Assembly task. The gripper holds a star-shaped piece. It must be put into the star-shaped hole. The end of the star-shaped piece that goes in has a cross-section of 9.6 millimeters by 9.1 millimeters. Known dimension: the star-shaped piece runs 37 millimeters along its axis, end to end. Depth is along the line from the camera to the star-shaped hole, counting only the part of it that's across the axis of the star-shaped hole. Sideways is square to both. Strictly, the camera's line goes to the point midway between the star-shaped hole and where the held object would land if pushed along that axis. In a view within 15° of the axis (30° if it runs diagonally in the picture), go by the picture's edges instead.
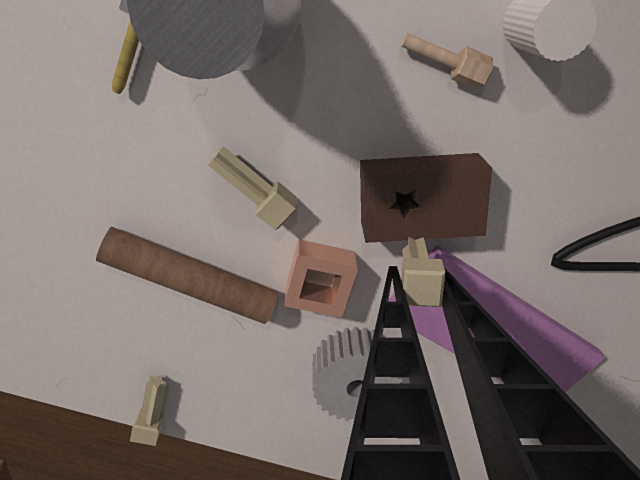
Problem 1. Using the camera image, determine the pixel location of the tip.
[414, 246]
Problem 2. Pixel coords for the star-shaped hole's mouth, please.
[405, 203]
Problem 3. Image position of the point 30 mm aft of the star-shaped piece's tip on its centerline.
[421, 280]
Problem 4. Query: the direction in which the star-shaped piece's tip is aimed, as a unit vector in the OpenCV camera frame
[0.09, -0.36, 0.93]
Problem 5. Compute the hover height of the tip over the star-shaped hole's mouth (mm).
6.9 mm
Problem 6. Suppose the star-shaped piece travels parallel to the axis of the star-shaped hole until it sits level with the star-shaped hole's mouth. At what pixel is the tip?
[411, 238]
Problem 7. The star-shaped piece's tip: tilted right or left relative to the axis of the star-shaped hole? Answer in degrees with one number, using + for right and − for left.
4
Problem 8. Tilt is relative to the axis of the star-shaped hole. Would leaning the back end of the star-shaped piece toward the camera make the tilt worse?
Yes
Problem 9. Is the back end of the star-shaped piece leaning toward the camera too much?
Yes
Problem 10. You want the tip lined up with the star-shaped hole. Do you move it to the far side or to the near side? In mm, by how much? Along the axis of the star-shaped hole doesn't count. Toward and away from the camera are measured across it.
near side, 15.3 mm
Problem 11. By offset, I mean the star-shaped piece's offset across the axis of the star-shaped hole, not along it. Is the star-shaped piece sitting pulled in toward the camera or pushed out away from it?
Pushed out away from the camera, 15.3 mm.
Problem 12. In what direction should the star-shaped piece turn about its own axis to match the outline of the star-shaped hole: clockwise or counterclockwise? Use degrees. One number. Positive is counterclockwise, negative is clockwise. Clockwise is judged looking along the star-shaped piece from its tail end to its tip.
4
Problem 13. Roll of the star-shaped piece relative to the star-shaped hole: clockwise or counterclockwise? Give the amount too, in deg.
clockwise, 4°
